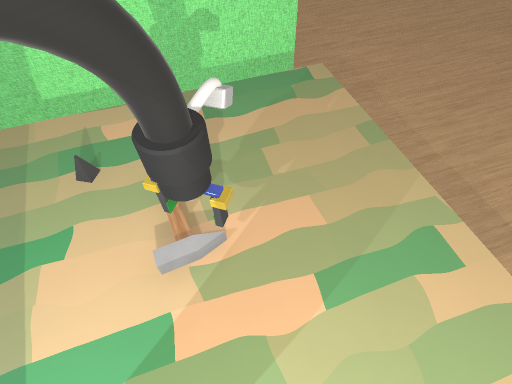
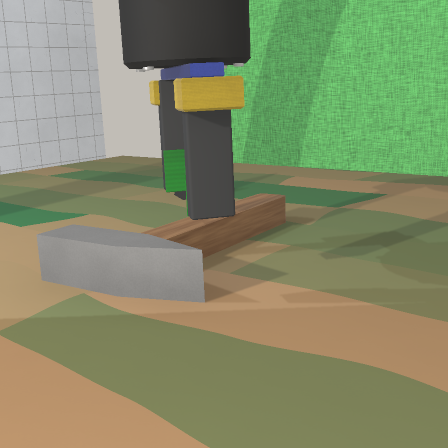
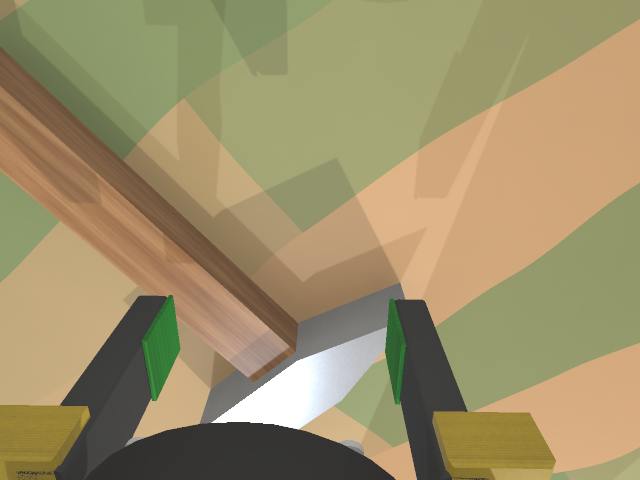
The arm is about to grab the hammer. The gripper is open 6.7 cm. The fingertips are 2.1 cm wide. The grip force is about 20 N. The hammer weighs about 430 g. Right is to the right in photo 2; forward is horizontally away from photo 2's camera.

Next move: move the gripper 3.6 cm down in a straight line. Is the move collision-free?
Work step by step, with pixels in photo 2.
Path of the gripper's tip: (195, 201) to (199, 268)
Height above the table: 3.9 cm to 0.3 cm
After 1.5 cm, a finger hits the hammer at (191, 247).
Answer: No.
